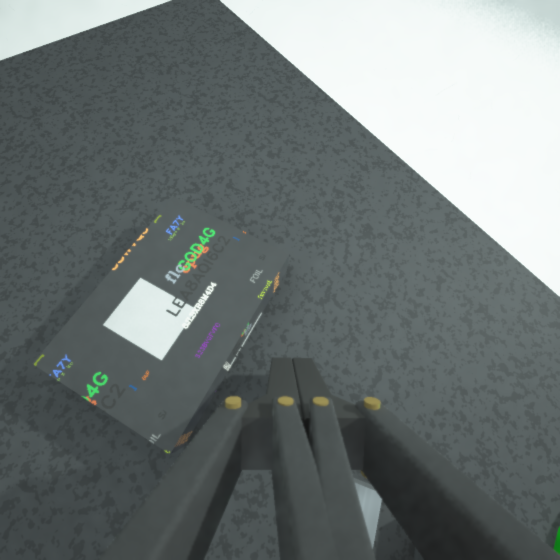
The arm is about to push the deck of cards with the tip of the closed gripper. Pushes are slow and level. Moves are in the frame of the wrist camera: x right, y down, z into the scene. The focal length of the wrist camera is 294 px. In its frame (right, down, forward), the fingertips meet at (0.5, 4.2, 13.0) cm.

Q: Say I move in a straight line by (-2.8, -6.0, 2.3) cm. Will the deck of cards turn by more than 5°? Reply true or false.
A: true

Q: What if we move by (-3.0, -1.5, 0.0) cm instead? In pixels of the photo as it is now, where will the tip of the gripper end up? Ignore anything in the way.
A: (223, 339)
